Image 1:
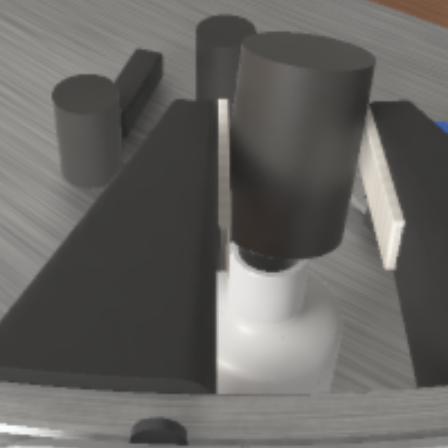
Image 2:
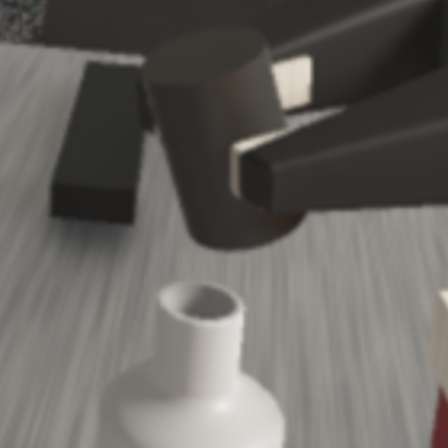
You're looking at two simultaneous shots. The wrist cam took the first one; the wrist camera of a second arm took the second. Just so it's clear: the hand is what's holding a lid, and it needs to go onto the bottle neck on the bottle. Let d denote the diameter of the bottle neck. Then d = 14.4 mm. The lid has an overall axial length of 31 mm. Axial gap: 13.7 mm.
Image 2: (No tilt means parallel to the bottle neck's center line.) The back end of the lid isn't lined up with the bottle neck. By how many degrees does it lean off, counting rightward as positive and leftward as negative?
-18.3°
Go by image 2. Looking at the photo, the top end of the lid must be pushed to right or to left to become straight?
right
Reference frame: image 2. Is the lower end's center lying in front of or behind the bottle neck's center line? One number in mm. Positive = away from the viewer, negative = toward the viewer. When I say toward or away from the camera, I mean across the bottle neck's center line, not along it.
5
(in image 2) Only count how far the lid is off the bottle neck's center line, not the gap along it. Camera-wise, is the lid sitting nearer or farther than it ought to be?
farther
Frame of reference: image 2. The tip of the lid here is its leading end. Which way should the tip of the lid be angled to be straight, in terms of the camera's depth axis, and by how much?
Toward the camera, 6.8°
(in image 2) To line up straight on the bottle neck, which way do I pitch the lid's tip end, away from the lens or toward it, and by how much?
Toward the lens, 6.8°
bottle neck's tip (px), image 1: (270, 247)
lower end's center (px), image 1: (280, 229)
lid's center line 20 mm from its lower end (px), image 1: (299, 115)
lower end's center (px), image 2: (247, 217)
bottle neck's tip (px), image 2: (200, 301)
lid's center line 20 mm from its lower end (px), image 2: (218, 112)
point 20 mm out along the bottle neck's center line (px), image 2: (210, 191)
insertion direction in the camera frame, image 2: [-0.04, 0.96, 0.28]
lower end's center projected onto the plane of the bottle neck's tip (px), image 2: (239, 291)
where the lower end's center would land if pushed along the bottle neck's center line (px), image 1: (274, 282)
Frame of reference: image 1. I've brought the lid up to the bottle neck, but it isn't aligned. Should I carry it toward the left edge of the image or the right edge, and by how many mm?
The left edge, 1 mm
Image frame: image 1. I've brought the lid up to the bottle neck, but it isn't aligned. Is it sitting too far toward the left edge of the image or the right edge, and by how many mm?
The right edge, 1 mm
